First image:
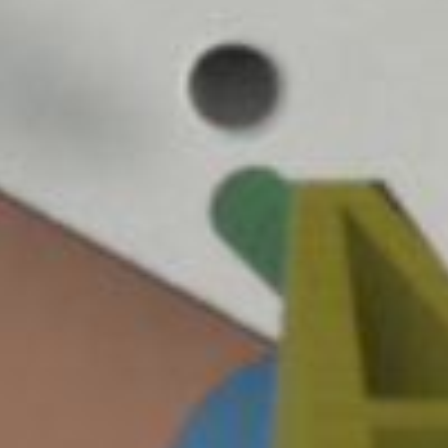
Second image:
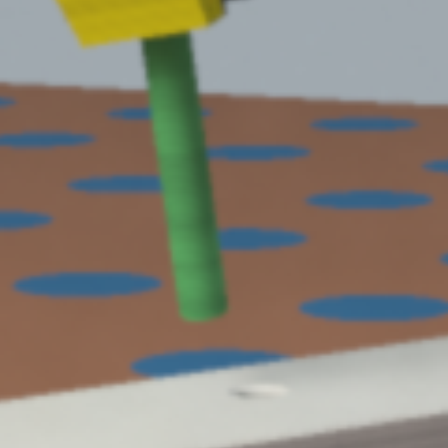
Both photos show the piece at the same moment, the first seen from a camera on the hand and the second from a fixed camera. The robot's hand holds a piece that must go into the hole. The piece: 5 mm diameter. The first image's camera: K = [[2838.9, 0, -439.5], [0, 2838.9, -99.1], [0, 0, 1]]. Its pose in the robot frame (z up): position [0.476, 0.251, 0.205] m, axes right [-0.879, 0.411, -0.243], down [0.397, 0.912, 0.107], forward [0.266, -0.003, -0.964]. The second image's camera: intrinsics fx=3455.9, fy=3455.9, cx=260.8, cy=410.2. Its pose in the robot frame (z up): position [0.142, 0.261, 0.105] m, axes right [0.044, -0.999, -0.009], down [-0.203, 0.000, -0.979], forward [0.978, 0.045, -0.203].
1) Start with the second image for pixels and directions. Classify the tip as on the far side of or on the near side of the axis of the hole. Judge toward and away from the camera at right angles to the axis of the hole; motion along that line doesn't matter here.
Far side
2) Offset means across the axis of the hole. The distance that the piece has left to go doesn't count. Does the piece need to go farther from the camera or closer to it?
Closer to the camera, by 1.3 mm.
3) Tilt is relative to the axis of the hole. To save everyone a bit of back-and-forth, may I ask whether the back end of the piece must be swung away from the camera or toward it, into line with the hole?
Away
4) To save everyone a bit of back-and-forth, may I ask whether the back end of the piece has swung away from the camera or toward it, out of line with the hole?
Toward
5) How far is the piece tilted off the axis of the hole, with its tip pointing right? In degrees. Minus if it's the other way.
6.6
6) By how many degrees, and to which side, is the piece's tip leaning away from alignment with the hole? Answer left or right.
6.6 degrees, right
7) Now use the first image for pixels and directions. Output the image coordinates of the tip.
[253, 209]
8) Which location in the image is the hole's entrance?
[232, 88]
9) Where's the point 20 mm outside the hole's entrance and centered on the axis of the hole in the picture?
[227, 153]
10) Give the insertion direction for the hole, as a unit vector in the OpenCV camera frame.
[0.24, -0.11, 0.96]
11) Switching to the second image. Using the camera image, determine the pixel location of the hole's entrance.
[258, 391]
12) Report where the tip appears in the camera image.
[204, 311]
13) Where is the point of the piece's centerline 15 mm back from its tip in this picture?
[185, 175]
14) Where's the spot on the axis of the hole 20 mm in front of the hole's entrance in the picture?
[256, 198]
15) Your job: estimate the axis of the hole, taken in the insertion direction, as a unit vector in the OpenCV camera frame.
[0.01, 0.98, 0.20]
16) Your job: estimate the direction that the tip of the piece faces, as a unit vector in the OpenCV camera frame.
[0.12, 0.91, 0.41]
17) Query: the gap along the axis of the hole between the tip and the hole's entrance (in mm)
8.2
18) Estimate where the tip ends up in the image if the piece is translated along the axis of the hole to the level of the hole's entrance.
[205, 389]
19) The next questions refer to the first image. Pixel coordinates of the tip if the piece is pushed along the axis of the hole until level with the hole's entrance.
[254, 180]
